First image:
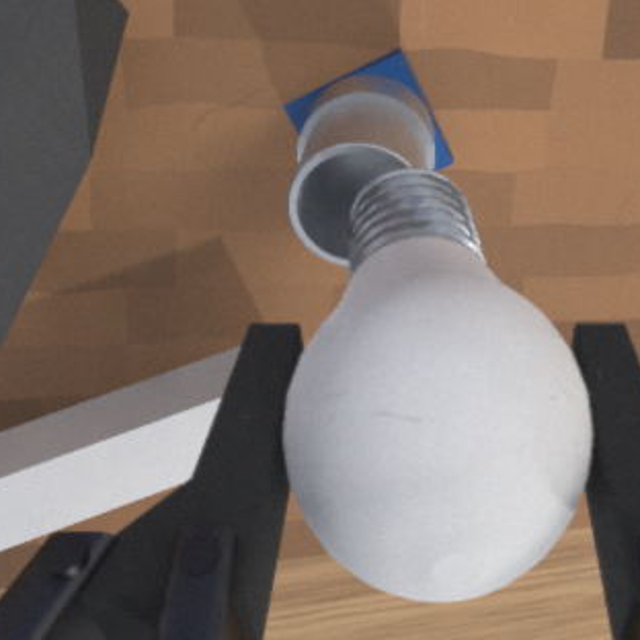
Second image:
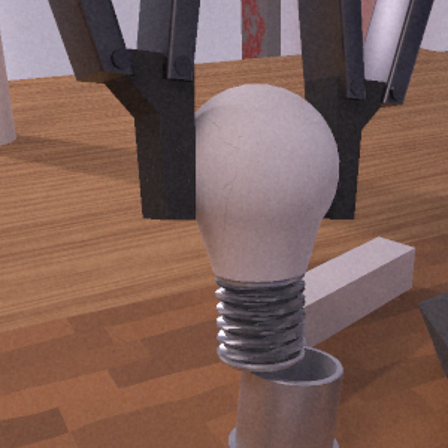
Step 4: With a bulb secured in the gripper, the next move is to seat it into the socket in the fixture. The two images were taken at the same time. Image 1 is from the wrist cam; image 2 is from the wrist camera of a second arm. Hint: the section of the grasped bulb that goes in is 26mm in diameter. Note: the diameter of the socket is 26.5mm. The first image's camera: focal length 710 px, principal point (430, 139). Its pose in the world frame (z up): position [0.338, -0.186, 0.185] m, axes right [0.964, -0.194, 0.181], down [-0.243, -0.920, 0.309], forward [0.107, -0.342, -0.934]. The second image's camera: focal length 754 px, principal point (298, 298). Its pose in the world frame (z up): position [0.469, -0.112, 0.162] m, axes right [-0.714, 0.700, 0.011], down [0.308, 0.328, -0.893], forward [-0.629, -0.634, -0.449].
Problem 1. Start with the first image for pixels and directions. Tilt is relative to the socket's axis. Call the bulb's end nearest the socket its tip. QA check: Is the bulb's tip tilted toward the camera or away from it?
The tip is tilted 4° toward the camera.

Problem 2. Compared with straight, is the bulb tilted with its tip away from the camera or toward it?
It's tilted with its tip toward the camera.

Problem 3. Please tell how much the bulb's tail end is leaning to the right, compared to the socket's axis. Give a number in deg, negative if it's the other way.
5

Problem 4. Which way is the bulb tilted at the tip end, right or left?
Left
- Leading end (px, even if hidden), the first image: (409, 217)
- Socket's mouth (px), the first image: (358, 208)
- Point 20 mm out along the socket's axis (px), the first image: (350, 258)
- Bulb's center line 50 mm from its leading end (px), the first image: (434, 401)
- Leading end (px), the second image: (261, 356)
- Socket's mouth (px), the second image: (293, 362)
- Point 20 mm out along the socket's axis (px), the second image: (300, 299)
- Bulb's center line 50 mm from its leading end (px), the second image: (258, 182)
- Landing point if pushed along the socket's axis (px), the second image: (260, 367)
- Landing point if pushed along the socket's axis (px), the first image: (409, 209)
